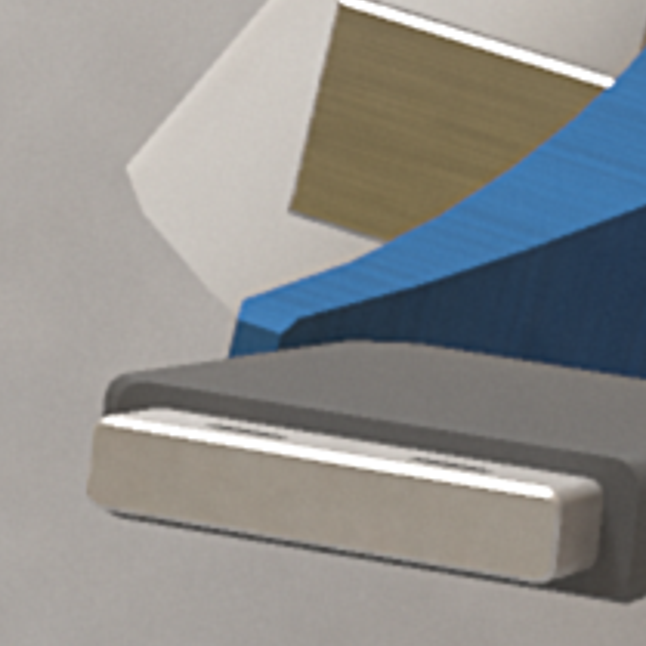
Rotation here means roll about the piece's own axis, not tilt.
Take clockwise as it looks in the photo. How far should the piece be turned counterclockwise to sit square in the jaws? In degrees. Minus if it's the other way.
-9
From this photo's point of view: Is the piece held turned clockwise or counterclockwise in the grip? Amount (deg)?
9° counterclockwise
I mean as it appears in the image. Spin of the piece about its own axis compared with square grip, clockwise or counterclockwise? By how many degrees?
9° counterclockwise
